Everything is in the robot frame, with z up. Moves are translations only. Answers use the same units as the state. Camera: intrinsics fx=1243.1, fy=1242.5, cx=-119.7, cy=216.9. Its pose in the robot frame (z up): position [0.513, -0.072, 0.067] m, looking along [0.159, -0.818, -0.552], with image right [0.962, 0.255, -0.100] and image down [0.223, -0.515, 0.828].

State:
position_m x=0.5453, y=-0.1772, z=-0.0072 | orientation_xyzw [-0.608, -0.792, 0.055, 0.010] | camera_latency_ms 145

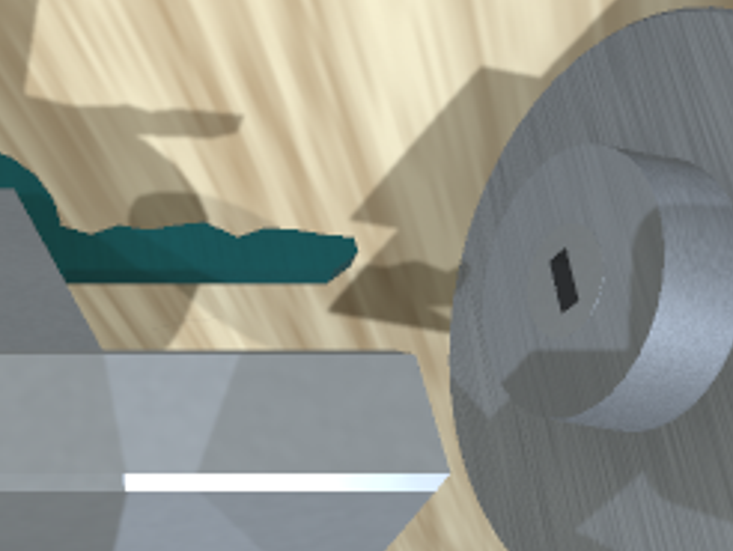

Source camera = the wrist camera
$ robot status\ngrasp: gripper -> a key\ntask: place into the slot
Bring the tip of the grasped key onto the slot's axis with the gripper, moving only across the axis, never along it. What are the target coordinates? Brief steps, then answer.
Now at x=0.5453, y=-0.1772, z=-0.0072
Move by x=-0.0001, y=0.0006, z=-0.0007
x: 0.5453 - 0.0001 = 0.5452
y: -0.1772 + 0.0006 = -0.1766
z: -0.0072 - 0.0007 = -0.0079
Answer: x=0.5452, y=-0.1766, z=-0.0079
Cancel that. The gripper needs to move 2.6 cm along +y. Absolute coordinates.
x=0.5453, y=-0.1512, z=-0.0072
